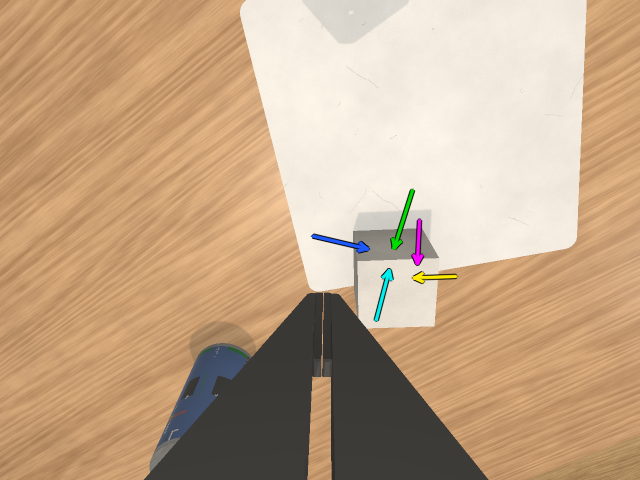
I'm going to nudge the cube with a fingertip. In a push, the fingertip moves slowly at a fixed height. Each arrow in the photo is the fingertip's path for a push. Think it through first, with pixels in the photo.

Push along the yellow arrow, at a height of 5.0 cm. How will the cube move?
Center of mass: [391, 276]
Path: [455, 276] to [414, 277]
Looking along the push, its line passes 0.8 cm right of the center of mass.
Pushing on the right turns it counterclockwise.
Answer: It slides, and turns counterclockwise by about 5° (seen from above).
